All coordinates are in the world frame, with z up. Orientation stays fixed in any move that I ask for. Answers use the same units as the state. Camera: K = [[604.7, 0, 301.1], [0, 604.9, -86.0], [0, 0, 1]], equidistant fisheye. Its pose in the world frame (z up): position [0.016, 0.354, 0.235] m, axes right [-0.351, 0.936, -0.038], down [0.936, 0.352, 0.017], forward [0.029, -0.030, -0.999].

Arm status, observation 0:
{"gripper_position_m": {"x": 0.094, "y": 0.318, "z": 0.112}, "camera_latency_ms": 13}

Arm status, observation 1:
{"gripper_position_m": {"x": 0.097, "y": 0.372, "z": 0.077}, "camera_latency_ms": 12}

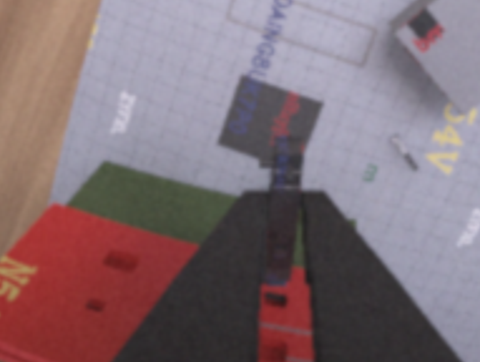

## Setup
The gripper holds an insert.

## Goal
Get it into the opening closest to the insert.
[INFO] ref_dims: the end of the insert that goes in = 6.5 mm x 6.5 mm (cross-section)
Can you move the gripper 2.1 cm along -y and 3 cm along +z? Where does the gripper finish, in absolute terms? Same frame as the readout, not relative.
{"x": 0.097, "y": 0.351, "z": 0.107}
